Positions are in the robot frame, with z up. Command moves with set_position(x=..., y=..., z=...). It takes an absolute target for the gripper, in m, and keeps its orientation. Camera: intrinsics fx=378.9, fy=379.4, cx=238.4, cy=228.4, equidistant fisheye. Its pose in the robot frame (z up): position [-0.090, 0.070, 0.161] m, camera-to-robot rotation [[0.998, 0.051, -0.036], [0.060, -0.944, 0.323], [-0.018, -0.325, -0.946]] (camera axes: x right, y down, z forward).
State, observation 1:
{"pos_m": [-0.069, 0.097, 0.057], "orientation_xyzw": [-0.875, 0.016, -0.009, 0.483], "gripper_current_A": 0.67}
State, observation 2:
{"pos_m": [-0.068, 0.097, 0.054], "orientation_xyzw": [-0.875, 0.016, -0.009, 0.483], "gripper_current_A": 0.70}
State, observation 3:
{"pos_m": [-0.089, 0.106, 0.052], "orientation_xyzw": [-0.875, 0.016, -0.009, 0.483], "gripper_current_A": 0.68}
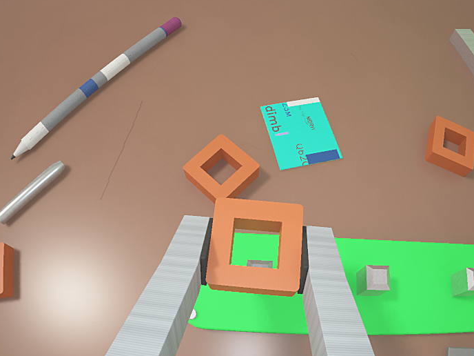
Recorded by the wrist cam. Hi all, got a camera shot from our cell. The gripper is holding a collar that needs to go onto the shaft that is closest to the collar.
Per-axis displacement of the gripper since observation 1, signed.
[-0.020, 0.009, -0.005]
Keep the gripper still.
set_position(x=-0.089, y=0.106, z=0.052)
